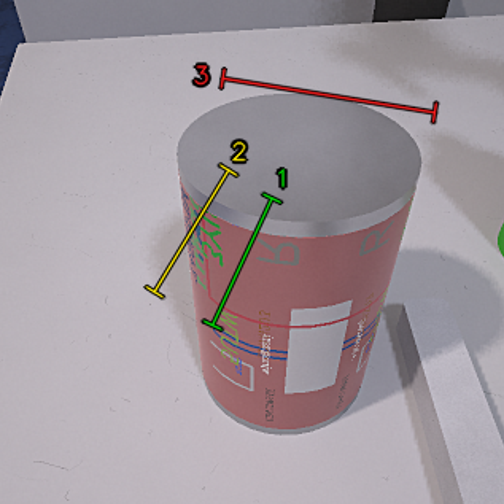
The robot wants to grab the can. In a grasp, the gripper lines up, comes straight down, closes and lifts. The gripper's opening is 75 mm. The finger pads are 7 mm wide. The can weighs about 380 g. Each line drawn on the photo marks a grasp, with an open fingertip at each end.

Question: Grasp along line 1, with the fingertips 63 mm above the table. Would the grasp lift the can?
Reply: Yes
